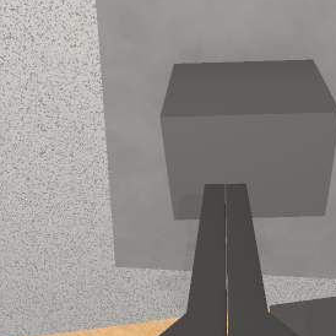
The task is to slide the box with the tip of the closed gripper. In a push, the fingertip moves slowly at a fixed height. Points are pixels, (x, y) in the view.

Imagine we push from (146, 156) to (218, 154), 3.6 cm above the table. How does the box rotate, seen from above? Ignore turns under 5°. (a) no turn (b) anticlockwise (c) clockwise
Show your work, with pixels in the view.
In the view, it goes mostly right.
The center of mass is at (246, 136). Projected to the push's height, it's at (245, 130).
The push's line passes below the center of mass.
Pushing right, below the center of mass, turns it counterclockwise.
Answer: b
